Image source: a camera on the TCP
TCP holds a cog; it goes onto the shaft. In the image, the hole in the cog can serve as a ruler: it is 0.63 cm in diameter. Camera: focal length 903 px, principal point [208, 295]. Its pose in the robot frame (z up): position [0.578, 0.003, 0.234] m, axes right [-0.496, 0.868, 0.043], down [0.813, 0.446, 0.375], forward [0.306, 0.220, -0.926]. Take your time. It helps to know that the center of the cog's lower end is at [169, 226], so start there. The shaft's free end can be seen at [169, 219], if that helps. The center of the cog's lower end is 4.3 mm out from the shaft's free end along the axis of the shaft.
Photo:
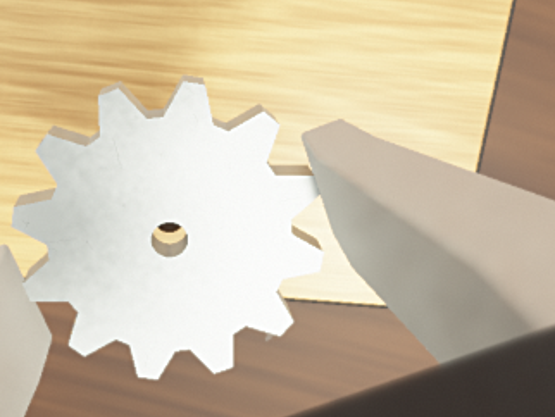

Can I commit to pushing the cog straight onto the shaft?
Yes. It's lined up and straight, so push it straight on.
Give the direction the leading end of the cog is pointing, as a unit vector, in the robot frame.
[0.00, 0.00, -1.00]
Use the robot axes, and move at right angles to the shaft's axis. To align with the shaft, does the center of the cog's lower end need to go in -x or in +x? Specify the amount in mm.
0.0 mm
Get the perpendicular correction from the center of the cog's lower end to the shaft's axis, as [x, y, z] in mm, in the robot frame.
[0.0, -0.1, 0.0]
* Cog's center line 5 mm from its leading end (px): [169, 235]
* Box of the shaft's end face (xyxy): [158, 208, 179, 229]
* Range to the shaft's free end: 16.3 cm
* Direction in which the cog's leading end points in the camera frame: [-0.04, -0.38, 0.93]
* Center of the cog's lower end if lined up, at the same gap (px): [169, 226]
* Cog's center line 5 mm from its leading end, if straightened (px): [169, 235]
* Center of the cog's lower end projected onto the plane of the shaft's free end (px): [169, 219]
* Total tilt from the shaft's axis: 0.2 deg
